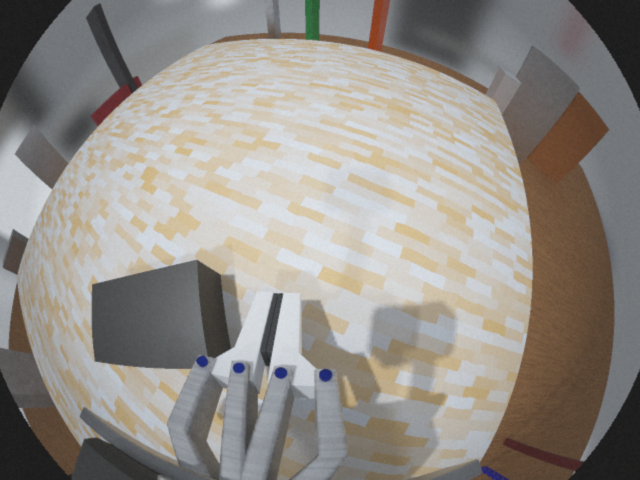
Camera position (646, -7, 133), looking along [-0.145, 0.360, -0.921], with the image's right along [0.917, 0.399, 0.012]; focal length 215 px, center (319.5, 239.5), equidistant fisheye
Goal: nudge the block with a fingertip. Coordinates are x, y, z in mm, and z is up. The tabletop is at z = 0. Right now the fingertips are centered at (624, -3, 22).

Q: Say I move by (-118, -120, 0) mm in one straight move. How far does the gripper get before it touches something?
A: About 24 mm

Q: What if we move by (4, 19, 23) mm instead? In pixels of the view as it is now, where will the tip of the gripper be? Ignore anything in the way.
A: (298, 260)

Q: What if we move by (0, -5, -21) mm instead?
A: (281, 313)
